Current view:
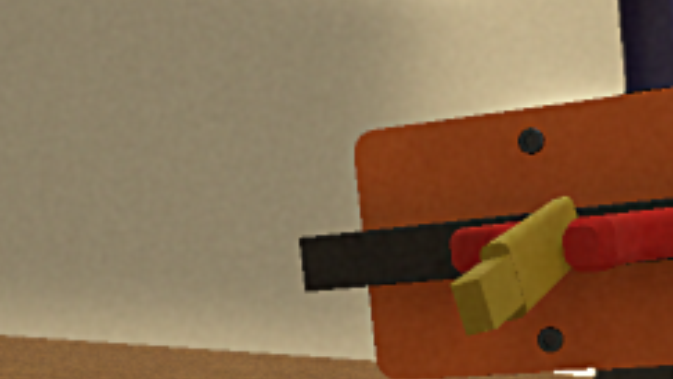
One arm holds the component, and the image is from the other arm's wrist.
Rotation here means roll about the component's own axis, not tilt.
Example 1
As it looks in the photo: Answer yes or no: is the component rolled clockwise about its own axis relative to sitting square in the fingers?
no
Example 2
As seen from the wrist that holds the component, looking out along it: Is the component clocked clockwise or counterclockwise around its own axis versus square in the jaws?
clockwise
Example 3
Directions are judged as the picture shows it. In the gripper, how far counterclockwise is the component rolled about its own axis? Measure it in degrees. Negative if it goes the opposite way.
9.6
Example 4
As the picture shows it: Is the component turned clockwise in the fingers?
no
